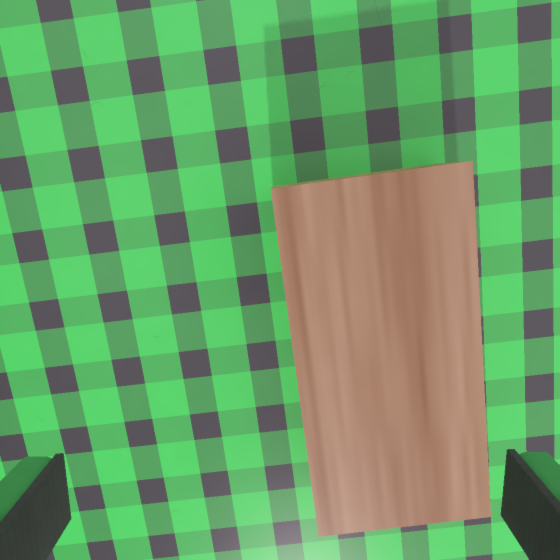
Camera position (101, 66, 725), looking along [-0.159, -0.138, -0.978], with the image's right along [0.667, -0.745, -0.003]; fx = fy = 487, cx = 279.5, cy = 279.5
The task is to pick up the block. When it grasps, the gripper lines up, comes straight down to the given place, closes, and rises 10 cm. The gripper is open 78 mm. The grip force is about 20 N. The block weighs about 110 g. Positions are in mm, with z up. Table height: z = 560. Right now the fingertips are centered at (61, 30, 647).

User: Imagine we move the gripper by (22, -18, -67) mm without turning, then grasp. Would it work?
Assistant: Yes.

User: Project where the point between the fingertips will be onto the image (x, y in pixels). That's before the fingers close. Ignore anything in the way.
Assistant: (373, 337)
